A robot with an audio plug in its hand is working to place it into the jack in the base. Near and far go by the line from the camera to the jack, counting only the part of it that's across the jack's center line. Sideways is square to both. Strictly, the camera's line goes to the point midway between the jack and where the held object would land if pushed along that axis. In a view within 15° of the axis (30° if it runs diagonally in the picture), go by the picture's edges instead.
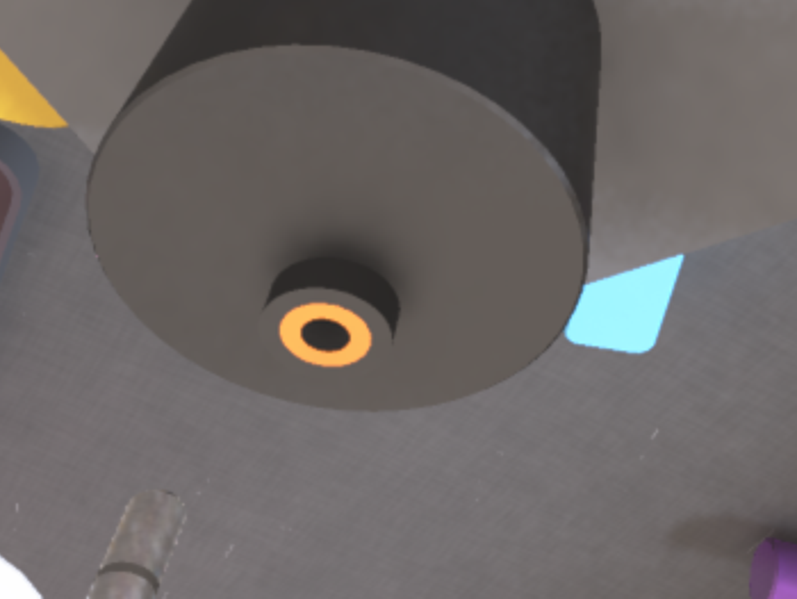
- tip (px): (160, 502)
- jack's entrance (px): (325, 335)
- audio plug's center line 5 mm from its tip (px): (143, 545)
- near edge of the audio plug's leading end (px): (165, 490)
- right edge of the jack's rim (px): (349, 341)
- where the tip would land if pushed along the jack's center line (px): (238, 311)
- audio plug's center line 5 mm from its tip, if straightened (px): (143, 546)

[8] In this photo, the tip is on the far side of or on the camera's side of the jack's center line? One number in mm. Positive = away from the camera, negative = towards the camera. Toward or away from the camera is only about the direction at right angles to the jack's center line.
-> 0

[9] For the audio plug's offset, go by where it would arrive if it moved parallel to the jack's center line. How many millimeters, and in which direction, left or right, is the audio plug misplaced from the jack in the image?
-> 12 mm, left

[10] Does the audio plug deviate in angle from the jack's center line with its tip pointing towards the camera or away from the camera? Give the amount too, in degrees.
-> away, 4°
